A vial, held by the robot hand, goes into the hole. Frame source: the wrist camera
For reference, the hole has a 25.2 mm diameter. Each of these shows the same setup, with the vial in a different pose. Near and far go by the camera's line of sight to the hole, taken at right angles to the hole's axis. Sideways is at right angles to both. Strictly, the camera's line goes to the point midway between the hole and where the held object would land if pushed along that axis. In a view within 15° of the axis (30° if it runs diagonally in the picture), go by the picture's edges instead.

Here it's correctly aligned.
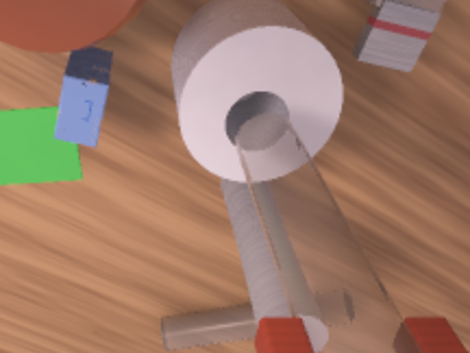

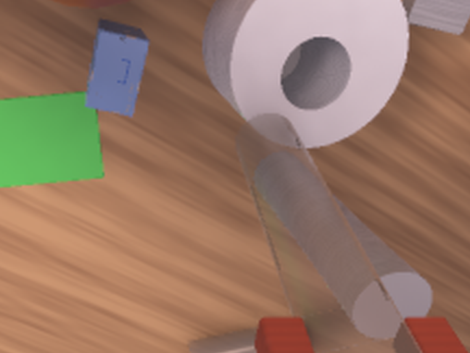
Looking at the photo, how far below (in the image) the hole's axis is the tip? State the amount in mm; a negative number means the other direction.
+23
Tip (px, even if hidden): (264, 140)

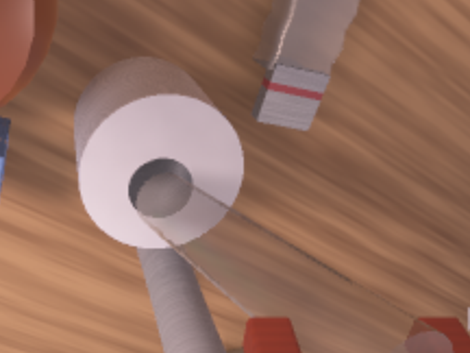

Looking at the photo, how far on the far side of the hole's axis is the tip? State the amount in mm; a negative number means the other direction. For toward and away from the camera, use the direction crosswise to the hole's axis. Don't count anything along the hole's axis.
+3
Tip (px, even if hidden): (162, 200)

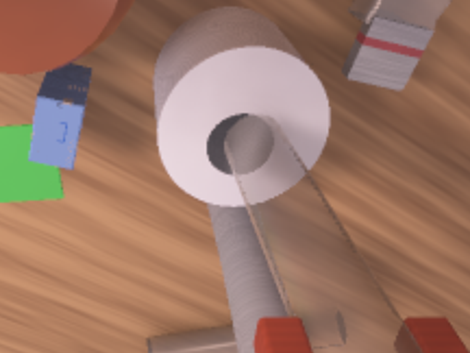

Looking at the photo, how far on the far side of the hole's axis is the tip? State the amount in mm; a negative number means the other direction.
0
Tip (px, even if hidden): (253, 141)

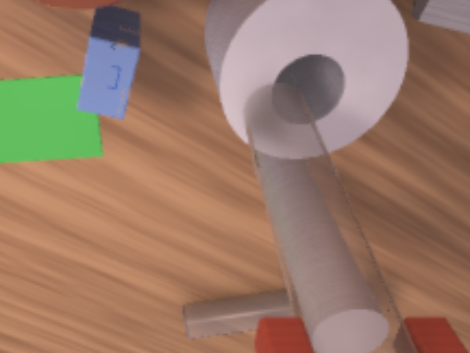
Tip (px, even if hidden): (273, 110)

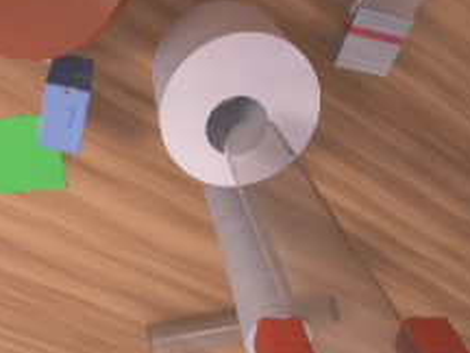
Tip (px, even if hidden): (253, 145)

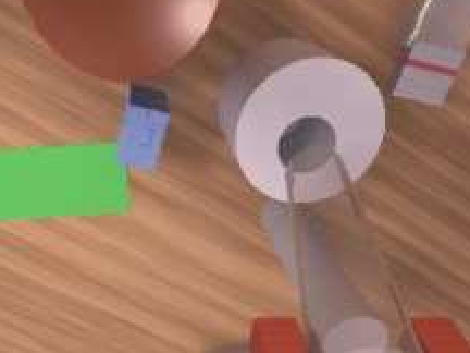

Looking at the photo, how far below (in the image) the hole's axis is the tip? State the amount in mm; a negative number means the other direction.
+1
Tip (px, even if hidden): (314, 173)

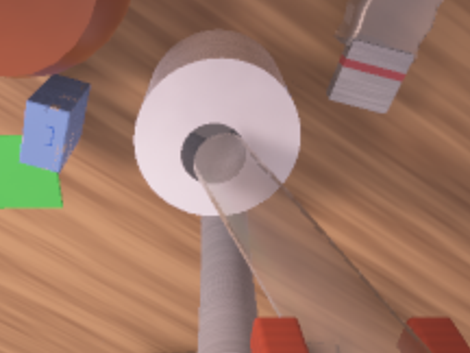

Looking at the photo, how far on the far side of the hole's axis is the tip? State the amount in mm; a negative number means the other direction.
0
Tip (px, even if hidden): (221, 160)
